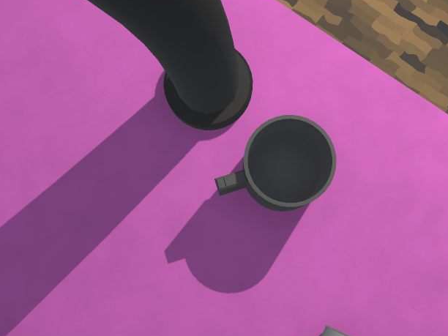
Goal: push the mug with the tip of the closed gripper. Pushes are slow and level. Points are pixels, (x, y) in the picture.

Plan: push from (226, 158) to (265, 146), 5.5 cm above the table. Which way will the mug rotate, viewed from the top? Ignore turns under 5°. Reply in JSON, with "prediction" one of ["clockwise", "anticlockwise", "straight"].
{"prediction": "clockwise"}
